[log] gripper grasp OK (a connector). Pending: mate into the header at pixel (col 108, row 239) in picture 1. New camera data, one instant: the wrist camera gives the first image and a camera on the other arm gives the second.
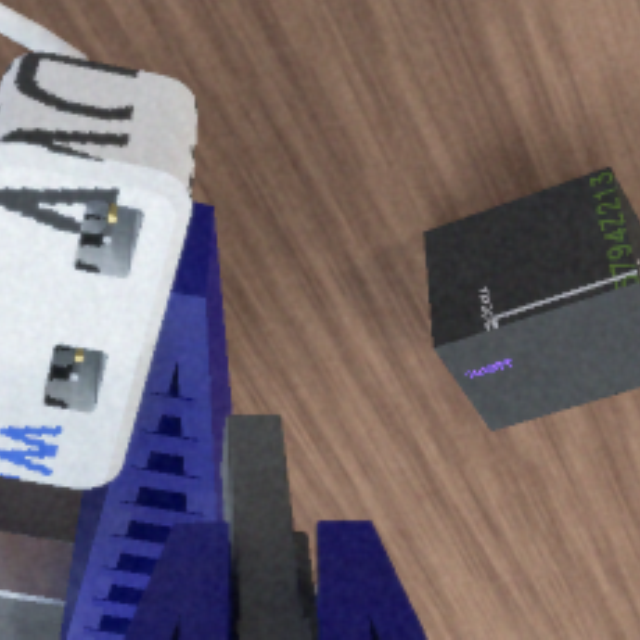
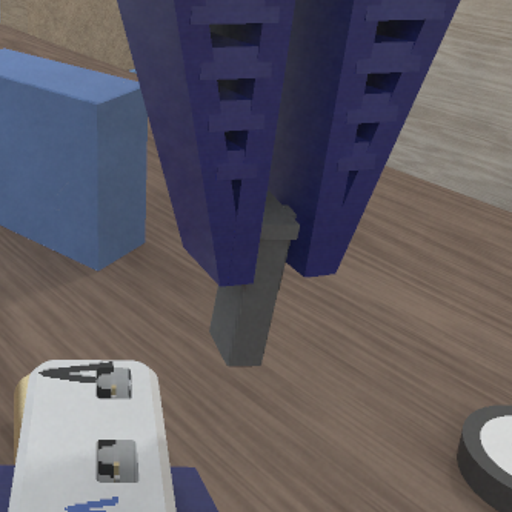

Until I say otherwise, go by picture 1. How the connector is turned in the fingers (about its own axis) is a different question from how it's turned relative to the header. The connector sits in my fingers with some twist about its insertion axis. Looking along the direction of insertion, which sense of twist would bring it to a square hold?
Counterclockwise
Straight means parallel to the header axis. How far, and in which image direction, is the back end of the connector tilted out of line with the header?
5° to the right
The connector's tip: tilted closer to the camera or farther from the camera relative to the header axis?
Closer
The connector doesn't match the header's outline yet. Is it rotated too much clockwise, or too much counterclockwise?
It's rotated too much counterclockwise.
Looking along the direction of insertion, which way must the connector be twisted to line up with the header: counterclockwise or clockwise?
clockwise
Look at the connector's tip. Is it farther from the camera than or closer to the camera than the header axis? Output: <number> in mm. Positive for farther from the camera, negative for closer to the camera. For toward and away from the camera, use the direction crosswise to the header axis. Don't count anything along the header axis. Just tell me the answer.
12.2
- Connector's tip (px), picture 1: (250, 440)
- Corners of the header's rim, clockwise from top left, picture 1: (87, 198), (145, 210), (128, 279), (71, 269)
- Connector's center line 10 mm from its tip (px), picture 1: (259, 542)
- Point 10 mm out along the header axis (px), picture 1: (97, 313)
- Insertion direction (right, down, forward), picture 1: [0.00, -0.46, 0.89]
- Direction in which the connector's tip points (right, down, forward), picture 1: [-0.07, -0.57, 0.82]
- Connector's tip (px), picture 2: (234, 349)
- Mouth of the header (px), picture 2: (114, 382)
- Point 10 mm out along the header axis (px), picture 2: (115, 323)
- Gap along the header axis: 11.7 mm
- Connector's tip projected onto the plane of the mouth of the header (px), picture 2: (229, 423)
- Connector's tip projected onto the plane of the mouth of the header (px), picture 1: (251, 348)
